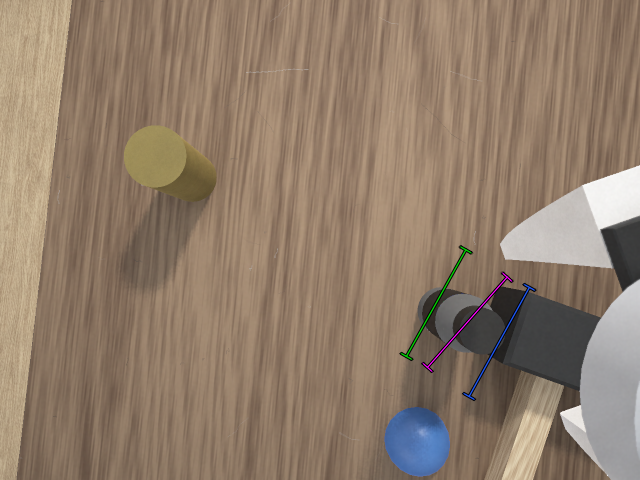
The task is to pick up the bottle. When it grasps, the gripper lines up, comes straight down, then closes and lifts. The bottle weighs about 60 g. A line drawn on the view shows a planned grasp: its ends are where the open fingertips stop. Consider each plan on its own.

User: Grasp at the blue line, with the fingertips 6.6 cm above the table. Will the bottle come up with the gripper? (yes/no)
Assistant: no

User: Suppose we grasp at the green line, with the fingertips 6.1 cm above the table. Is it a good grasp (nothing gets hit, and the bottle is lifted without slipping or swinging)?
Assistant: No
